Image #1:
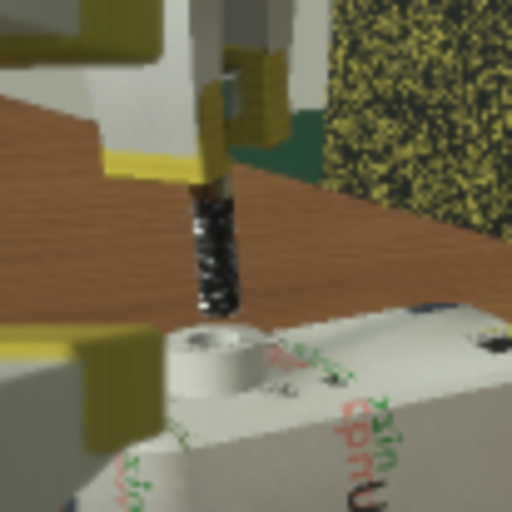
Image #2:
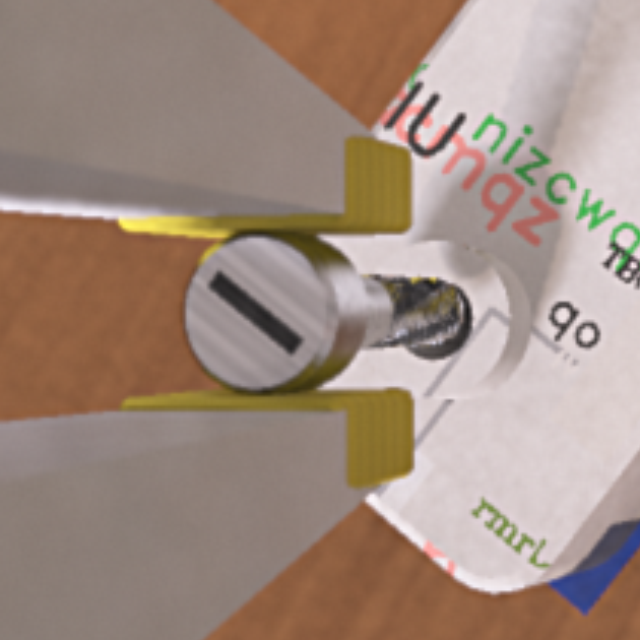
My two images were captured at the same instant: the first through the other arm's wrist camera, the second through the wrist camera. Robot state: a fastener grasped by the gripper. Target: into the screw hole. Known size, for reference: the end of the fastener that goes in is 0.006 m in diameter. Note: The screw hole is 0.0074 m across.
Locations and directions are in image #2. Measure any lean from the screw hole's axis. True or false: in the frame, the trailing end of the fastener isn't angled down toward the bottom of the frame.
False

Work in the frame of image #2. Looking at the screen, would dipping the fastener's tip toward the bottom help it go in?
Yes

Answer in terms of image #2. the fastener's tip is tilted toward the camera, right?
no

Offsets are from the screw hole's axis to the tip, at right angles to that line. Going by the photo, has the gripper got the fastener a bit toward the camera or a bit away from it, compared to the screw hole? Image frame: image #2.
A bit toward the camera, 1 mm.

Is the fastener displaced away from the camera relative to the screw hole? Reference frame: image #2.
No

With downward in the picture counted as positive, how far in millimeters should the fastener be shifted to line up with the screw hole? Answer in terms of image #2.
+1 mm

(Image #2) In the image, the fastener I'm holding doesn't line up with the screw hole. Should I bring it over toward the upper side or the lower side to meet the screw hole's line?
lower
